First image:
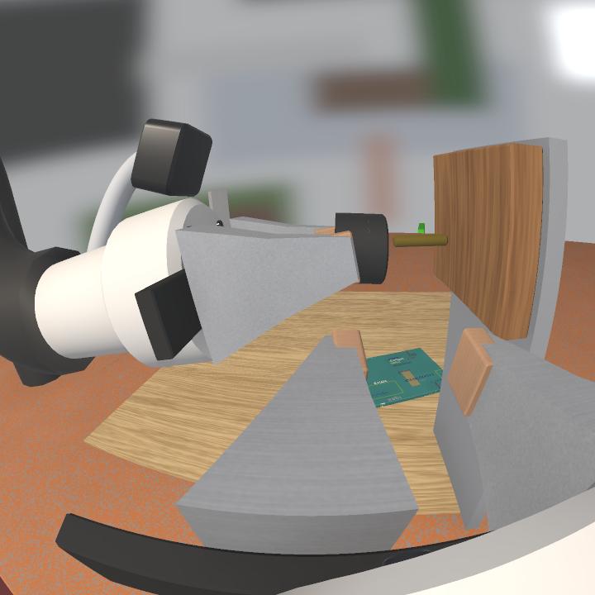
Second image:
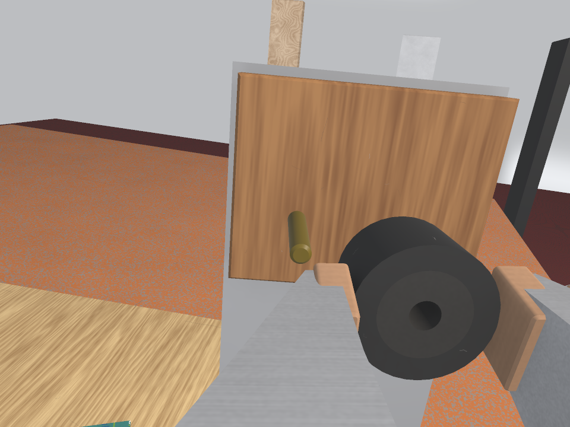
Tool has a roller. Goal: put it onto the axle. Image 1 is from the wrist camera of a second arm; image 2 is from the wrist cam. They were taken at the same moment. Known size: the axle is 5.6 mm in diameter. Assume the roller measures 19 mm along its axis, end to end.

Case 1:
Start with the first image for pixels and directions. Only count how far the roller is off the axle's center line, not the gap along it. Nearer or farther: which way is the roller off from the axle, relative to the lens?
Nearer
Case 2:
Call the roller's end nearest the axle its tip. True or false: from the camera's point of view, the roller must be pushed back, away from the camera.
True
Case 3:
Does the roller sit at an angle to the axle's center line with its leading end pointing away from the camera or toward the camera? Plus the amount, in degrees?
1° away
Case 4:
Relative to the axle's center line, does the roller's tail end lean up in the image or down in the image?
up
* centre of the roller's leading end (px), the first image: (382, 249)
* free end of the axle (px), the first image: (393, 241)
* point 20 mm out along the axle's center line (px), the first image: (350, 243)
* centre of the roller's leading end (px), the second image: (396, 273)
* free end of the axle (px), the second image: (300, 255)
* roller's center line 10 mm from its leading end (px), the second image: (409, 293)
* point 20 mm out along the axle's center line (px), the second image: (305, 298)
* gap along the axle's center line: 8.5 mm
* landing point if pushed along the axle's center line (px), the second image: (387, 257)
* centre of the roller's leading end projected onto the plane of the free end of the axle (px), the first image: (403, 248)
